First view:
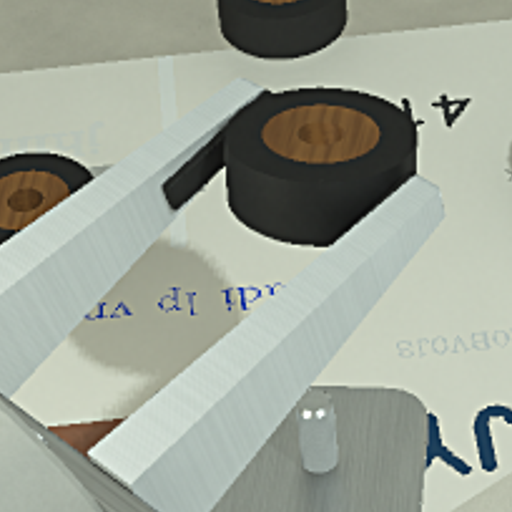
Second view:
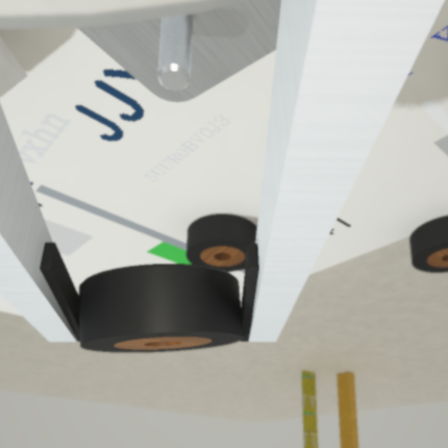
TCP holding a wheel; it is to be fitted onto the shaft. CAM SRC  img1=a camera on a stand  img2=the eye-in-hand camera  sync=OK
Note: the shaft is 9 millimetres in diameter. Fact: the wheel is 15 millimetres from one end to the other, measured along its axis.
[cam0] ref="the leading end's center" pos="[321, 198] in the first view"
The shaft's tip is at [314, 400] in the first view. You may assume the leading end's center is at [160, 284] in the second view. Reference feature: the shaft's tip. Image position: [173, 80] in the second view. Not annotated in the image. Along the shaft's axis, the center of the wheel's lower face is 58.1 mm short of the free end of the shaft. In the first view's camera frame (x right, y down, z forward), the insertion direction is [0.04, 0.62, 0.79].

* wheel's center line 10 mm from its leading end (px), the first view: [321, 155]
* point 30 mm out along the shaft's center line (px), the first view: [305, 308]
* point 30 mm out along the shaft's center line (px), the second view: [168, 174]
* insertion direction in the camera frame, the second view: [0.01, -0.96, 0.29]
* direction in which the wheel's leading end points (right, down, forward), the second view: [-0.07, -0.99, 0.12]
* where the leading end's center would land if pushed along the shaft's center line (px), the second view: [171, 98]
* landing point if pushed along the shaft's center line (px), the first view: [336, 388]
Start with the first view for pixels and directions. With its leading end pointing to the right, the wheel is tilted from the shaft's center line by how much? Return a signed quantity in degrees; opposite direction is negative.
-3.7
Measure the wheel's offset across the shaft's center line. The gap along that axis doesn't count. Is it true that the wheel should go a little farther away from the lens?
No
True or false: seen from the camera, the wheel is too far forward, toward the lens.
False
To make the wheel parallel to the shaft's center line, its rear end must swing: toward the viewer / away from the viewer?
toward
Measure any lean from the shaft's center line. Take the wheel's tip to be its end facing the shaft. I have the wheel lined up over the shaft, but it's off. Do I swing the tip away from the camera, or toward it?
Away from the camera.
